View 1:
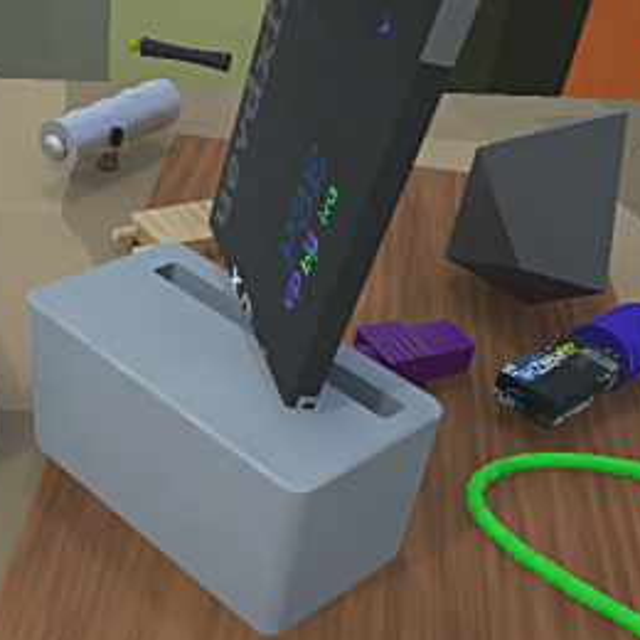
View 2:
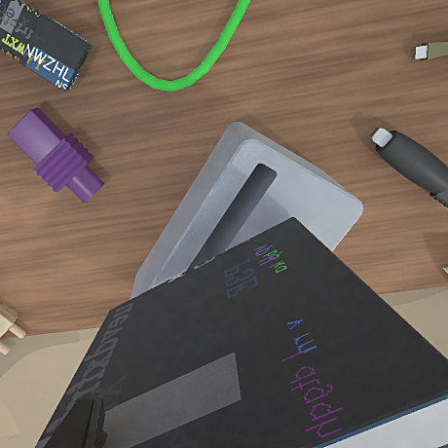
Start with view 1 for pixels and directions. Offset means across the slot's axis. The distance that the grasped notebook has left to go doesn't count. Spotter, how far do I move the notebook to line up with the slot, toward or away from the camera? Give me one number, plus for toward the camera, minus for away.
+4.2 mm

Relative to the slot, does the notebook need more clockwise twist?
No.

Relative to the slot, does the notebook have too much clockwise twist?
Yes.

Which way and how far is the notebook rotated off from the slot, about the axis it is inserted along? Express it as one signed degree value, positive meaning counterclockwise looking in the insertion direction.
-30°

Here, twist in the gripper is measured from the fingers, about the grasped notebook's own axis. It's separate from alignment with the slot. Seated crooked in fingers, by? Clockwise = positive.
-28°

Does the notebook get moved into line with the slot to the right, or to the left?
right

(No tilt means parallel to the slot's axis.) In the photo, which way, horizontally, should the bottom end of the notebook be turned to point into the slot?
Right
